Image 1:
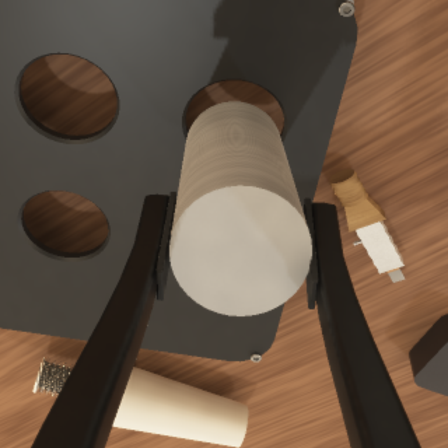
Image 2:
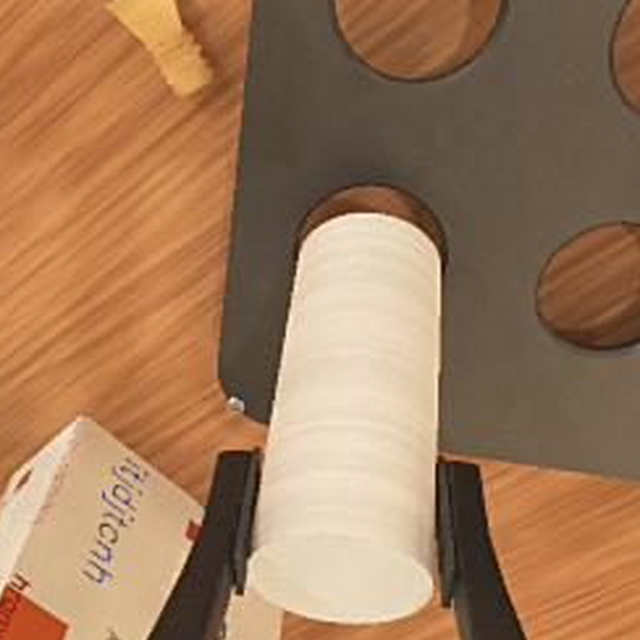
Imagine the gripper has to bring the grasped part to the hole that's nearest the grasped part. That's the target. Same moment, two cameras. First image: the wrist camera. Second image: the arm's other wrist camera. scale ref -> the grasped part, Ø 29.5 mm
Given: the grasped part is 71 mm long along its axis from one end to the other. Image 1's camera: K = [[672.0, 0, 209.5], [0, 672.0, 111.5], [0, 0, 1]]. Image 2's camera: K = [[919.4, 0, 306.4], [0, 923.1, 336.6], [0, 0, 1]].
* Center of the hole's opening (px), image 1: [234, 125]
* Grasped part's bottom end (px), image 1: [233, 147]
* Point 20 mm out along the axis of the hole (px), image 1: [232, 162]
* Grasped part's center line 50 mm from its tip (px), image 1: [238, 212]
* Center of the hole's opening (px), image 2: [369, 256]
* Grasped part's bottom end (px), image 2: [369, 267]
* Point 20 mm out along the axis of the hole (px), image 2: [369, 301]
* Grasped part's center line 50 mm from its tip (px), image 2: [349, 470]
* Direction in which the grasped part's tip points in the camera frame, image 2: [0.11, -0.75, 0.66]
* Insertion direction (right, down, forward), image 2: [0.07, -0.52, 0.85]
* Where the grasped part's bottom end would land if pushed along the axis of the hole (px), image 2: [369, 247]
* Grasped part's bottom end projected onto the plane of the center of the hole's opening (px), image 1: [234, 130]
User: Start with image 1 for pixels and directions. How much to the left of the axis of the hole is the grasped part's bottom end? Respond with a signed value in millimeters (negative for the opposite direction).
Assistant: -0.2
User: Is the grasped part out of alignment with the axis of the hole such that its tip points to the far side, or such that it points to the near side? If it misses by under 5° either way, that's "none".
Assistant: Far side
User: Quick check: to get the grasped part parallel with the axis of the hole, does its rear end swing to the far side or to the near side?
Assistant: Far side
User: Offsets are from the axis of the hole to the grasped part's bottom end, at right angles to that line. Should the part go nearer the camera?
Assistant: Yes
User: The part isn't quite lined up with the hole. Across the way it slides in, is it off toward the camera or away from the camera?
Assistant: away
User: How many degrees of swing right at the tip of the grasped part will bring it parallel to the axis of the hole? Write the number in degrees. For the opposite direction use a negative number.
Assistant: 2
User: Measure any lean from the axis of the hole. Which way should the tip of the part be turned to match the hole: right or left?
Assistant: Right
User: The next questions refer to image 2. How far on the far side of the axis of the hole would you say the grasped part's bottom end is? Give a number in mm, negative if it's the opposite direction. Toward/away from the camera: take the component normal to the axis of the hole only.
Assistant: -2.1
